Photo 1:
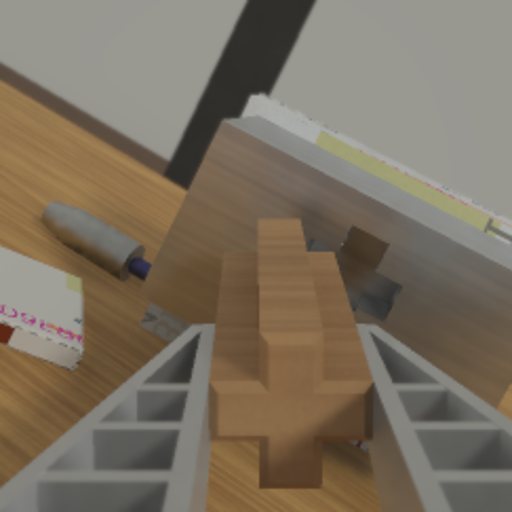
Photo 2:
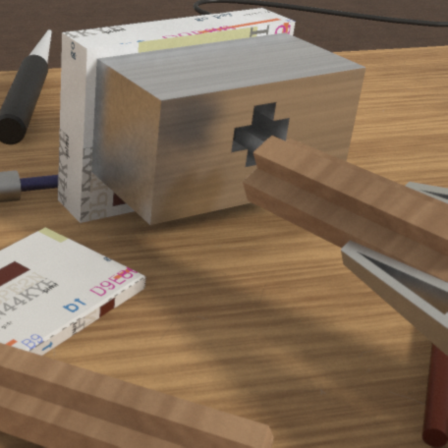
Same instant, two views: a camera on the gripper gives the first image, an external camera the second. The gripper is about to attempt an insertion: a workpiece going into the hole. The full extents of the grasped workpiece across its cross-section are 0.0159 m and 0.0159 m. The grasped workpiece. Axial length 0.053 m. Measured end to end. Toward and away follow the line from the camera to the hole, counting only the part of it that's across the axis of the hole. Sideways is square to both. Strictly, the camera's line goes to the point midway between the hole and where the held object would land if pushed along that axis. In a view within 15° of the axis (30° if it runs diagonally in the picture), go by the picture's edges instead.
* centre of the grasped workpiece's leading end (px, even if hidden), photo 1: (278, 270)
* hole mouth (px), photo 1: (347, 279)
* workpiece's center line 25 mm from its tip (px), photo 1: (283, 323)
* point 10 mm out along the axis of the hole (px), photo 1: (340, 291)
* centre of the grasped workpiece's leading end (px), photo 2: (265, 167)
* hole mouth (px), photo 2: (260, 135)
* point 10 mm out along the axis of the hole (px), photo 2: (286, 151)
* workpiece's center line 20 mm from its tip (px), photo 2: (339, 202)
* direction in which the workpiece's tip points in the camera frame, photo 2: [-0.57, -0.39, 0.72]
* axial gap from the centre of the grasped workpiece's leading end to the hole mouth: 14 mm
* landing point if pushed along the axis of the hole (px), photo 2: (228, 143)
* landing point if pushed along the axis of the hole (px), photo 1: (293, 255)
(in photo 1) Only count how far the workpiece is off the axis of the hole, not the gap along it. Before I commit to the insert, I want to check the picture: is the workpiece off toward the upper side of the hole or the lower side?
It's off toward the upper side in the picture.
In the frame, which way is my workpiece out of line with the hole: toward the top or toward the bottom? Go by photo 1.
top
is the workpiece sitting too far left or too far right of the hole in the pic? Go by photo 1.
too far left
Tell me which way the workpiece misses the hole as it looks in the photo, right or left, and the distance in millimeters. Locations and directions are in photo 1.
Left, 9 millimeters
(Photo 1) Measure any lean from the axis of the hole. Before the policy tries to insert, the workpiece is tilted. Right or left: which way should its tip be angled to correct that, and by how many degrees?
Right, 11 degrees
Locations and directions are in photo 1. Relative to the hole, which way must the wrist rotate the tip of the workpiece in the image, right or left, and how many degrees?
Right, 11 degrees
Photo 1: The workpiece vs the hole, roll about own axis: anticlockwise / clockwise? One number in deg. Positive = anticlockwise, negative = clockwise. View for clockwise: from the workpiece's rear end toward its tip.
+26
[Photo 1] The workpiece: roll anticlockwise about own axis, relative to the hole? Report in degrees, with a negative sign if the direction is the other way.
+26
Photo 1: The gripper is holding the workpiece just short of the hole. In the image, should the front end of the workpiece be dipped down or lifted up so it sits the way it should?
down
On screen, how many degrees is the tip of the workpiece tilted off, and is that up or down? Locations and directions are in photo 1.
5°, up
